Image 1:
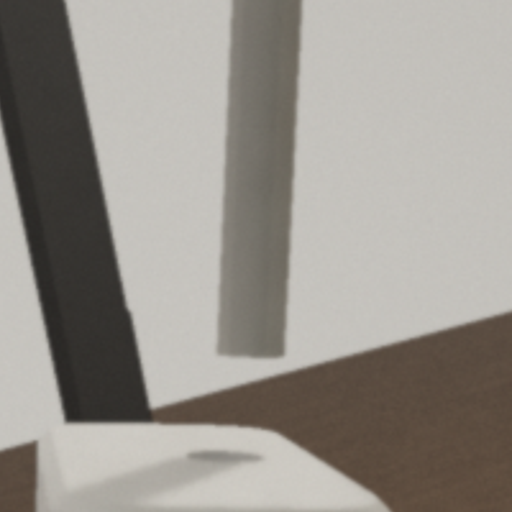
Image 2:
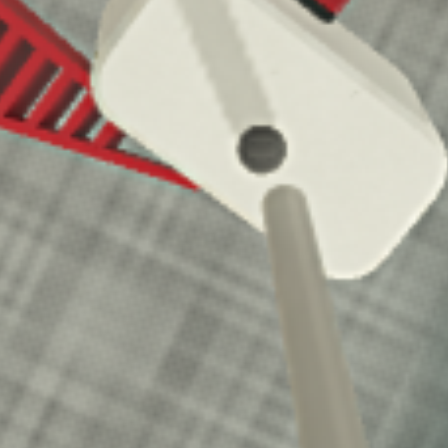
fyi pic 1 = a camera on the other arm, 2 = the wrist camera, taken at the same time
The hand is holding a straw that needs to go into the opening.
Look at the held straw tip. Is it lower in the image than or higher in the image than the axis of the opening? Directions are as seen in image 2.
Lower
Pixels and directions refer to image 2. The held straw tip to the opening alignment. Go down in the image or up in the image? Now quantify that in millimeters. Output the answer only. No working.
Up, 5 mm
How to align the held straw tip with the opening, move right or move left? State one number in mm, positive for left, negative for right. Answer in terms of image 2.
2
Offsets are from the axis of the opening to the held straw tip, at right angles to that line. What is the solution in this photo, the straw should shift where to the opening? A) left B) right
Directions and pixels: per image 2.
A
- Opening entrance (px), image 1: (225, 456)
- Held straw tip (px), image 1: (250, 355)
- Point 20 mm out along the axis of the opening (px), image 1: (237, 185)
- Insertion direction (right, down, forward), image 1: [-0.03, 0.99, 0.13]
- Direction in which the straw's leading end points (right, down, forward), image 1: [-0.03, 0.99, 0.13]
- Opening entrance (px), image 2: (262, 149)
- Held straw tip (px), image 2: (284, 206)
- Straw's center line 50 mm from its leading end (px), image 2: (314, 352)
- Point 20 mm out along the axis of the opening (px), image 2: (269, 193)
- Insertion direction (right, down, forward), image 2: [-0.03, -0.36, 0.93]
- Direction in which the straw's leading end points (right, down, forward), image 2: [-0.03, -0.36, 0.93]
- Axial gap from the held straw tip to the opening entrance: 7 mm
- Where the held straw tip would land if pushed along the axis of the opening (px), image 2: (281, 190)
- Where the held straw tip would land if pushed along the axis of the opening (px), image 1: (246, 448)
